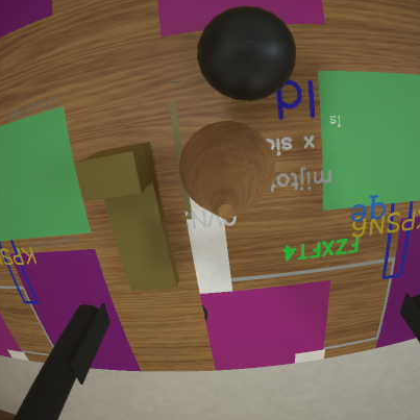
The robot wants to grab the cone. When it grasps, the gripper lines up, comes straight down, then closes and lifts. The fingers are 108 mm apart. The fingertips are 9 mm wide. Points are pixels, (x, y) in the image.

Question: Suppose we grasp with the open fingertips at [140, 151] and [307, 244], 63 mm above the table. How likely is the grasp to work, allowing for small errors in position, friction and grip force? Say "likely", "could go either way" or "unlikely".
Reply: likely
